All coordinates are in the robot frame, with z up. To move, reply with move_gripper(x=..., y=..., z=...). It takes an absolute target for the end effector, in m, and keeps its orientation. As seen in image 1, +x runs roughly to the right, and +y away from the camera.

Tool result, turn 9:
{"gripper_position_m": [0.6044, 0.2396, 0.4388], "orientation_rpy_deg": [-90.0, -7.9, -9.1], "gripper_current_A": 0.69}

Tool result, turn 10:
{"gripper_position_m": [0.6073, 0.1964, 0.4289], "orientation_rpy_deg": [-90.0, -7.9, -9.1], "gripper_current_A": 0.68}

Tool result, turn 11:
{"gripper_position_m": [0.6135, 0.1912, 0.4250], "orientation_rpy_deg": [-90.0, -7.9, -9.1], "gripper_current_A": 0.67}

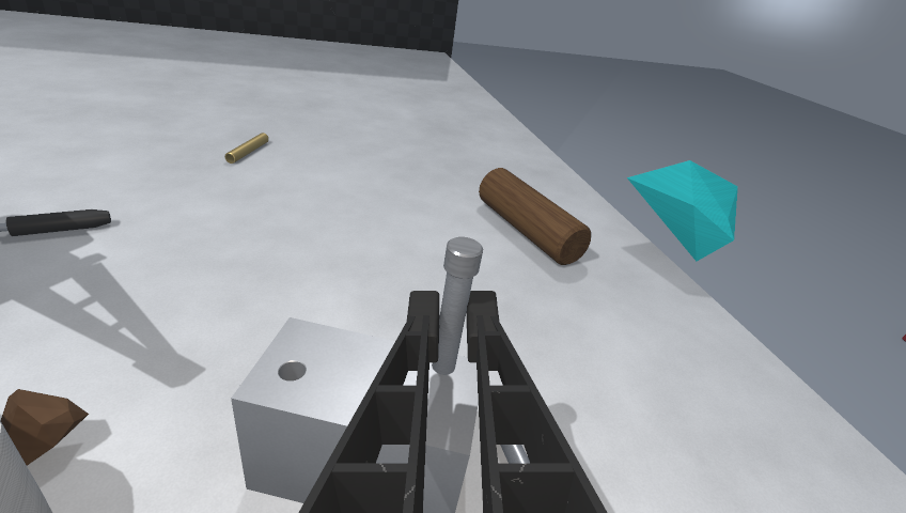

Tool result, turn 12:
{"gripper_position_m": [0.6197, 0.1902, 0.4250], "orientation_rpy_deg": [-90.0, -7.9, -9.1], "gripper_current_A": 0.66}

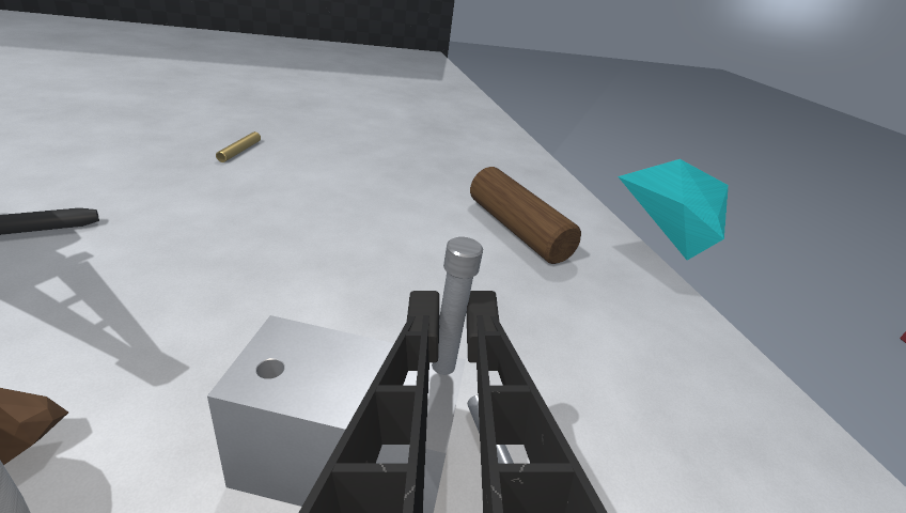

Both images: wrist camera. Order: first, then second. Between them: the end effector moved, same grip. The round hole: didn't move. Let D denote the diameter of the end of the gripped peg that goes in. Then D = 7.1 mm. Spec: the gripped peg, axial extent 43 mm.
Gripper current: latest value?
0.66 A

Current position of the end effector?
[0.6197, 0.1902, 0.4250]

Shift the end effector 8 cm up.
move_gripper(x=0.6197, y=0.1902, z=0.5050)

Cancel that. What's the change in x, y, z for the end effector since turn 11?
[0.0062, -0.0010, 0.0000]
